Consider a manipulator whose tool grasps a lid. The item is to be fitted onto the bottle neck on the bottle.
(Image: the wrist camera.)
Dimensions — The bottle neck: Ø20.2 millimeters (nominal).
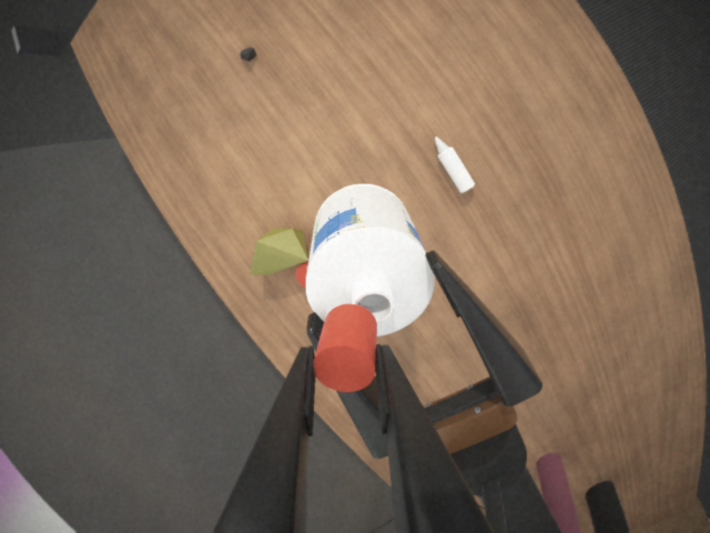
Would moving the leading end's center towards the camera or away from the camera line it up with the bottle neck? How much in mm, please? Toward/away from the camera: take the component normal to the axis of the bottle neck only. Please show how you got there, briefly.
Leading end at x=350, y=326, bottle neck at x=373, y=307
Gap along the axis ≈ 2.4 mm
Pushed straight on, it lands at x=350, y=322
Its miss has a component of 12.8 px away from the camera
Scale that way ≈ 1.6 px/mm
Offset = 12.8 / 1.6 = 8.0 mm
=> Towards, 8.0 mm
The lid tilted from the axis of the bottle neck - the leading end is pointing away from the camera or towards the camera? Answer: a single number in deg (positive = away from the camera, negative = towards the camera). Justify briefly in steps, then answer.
Leading end at x=350, y=326
30 mm back along its center line: x=344, y=367
If it were straight, that would be at x=353, y=372
The difference has a component of 5.2 px towards the camera
At about 1.59 px/mm, that's 5.2 / 1.59 = 3.3 mm
Its back end leans asin(3.3 / 30) = 6° that way, so its leading end points away from the camera
=> +6
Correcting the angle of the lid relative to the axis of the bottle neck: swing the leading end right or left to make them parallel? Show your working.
Leading end at x=350, y=326
30 mm back along its center line: x=344, y=367
If it were straight, that would be at x=353, y=372
The difference has a component of 8.3 px left
At about 2.4 px/mm, that's 8.3 / 2.4 = 3.5 mm
Its back end leans asin(3.5 / 30) = 7° that way, so its leading end points right
=> Left
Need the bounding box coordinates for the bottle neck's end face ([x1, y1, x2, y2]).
[353, 291, 393, 323]
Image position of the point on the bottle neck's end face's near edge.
x=372, y=291
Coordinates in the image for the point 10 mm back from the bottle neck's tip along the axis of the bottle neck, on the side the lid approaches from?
x=375, y=321
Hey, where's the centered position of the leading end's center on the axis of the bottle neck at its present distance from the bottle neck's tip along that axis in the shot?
x=374, y=310
